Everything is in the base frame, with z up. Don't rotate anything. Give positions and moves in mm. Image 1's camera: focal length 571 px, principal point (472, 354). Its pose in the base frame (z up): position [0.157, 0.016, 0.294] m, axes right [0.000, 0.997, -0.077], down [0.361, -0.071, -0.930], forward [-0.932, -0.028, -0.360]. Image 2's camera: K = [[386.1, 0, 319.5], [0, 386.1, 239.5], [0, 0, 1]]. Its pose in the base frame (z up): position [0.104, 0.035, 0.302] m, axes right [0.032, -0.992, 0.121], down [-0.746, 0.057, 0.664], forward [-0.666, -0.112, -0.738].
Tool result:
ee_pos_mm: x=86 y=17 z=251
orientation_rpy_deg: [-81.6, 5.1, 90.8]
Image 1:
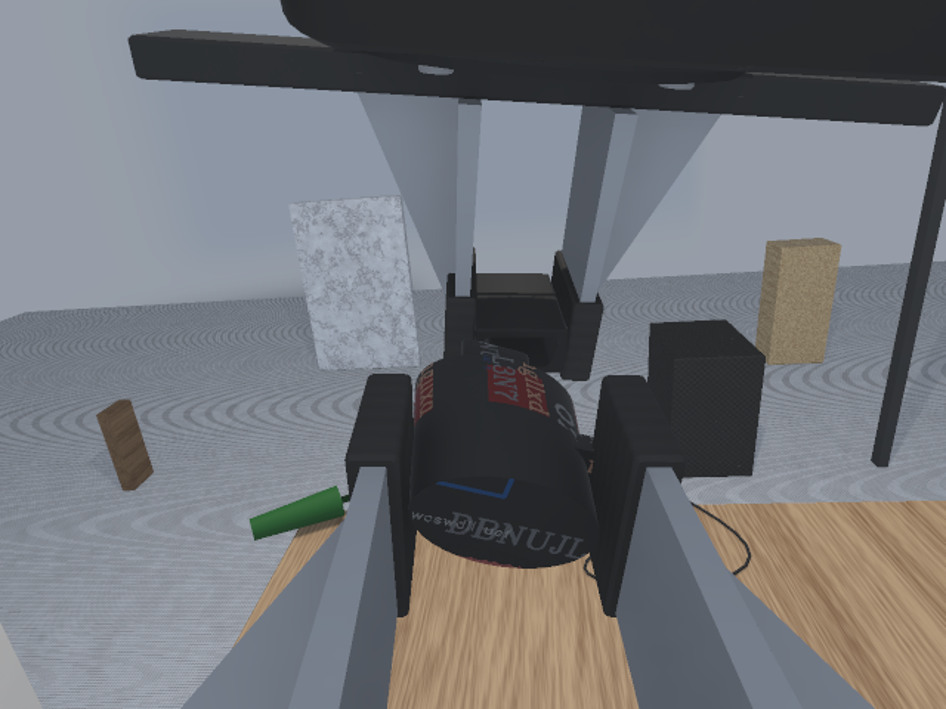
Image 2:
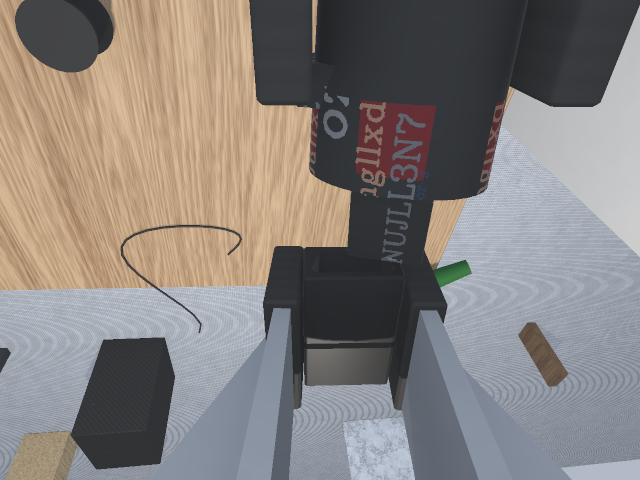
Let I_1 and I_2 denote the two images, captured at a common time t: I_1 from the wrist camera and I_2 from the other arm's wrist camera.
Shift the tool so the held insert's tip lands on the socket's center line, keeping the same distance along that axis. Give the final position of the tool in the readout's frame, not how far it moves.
x=86 y=22 z=250
